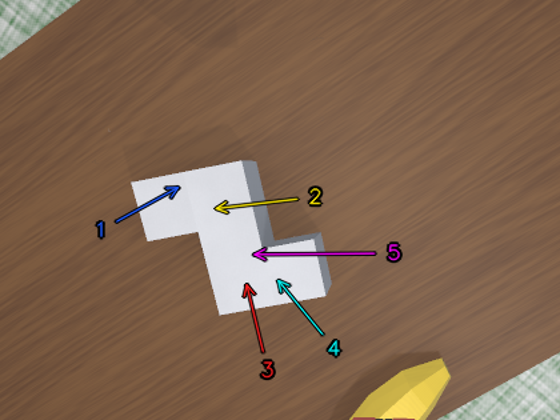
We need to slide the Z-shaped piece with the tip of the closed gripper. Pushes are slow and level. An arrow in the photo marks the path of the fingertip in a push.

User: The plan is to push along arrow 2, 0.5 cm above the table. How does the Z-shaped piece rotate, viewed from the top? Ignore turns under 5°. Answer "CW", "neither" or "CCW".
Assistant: CCW
